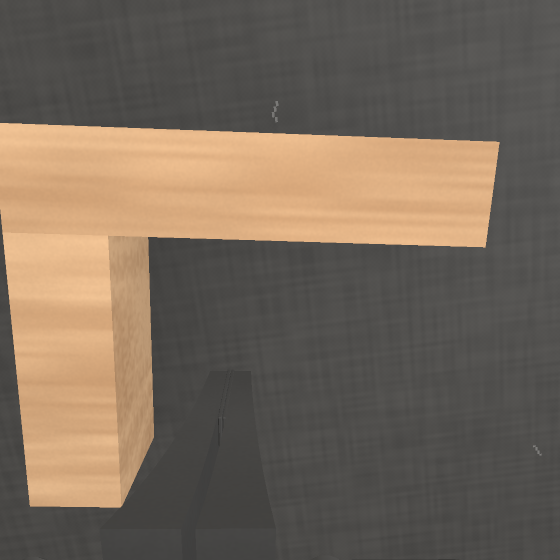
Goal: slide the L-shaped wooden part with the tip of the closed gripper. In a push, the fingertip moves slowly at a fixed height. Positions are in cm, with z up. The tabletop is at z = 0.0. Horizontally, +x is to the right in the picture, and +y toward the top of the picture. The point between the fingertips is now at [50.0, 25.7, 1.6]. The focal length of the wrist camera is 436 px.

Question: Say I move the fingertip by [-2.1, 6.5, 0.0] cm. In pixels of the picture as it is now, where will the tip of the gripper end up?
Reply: [137, 148]

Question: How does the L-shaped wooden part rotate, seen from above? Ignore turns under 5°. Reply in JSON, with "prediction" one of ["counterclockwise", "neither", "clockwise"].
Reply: {"prediction": "neither"}

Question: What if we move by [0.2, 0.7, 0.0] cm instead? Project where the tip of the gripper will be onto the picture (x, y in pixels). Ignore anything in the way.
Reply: [237, 369]
